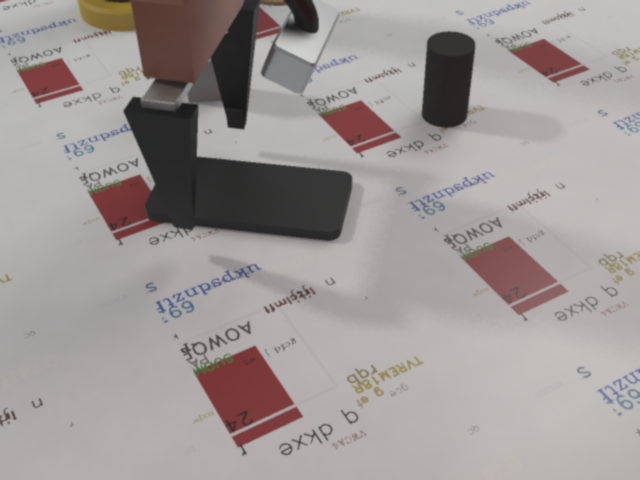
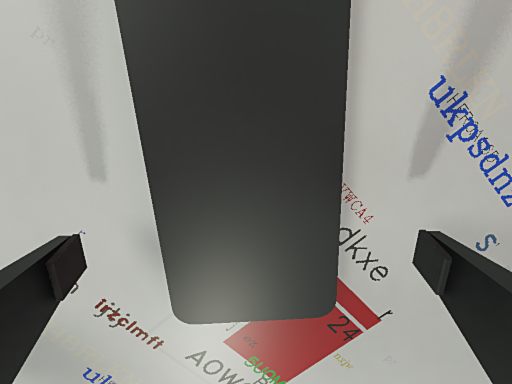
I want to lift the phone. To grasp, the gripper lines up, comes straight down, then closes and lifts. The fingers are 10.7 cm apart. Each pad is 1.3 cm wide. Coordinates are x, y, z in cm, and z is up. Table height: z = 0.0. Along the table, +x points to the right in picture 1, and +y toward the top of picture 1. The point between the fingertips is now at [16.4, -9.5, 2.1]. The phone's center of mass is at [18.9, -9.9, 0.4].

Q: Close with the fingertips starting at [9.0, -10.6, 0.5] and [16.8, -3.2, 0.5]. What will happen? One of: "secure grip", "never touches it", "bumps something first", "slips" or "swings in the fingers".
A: slips
